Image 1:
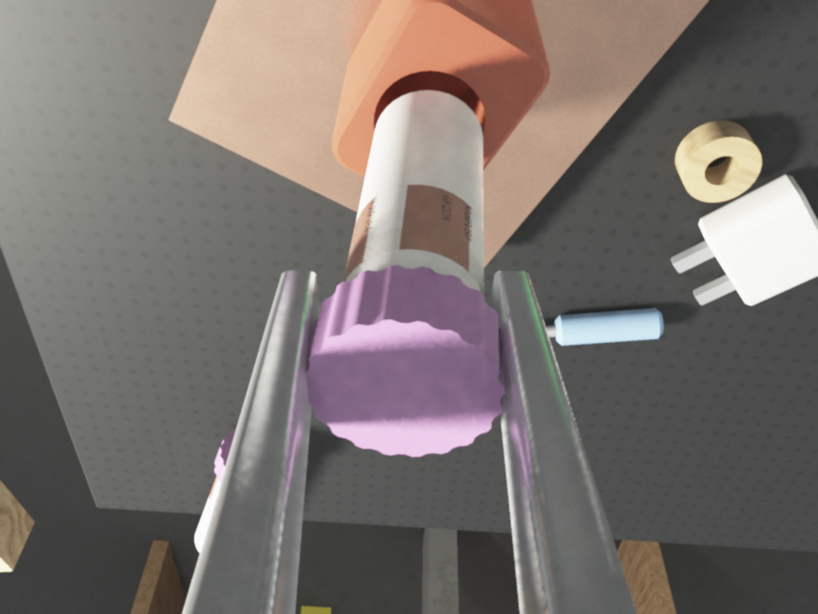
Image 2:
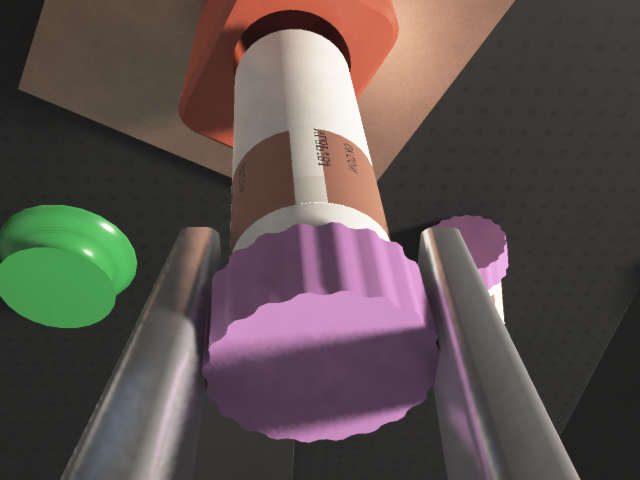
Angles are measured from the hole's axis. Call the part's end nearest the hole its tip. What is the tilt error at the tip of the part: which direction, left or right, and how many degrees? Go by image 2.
Left, 2.5°

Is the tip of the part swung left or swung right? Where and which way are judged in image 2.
It's swung left.

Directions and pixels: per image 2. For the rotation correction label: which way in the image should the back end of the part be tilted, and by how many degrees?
Left, 2.5°
